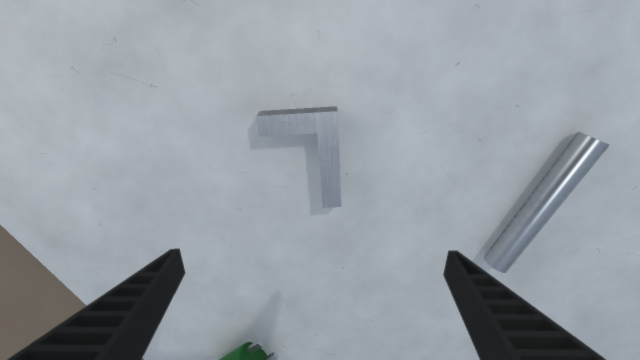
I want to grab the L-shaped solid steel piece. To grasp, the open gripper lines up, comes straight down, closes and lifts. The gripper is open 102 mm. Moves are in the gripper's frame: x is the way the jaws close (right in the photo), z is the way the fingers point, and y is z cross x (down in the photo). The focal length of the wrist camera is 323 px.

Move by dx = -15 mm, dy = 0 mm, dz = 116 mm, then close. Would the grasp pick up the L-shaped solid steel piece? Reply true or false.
true

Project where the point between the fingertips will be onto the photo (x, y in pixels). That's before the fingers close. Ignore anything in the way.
(296, 152)

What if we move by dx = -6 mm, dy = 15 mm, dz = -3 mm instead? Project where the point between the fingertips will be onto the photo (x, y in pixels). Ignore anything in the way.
(298, 296)

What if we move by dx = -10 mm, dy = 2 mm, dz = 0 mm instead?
(289, 266)

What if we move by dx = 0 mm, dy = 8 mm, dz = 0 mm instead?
(313, 277)

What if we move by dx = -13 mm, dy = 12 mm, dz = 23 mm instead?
(288, 248)
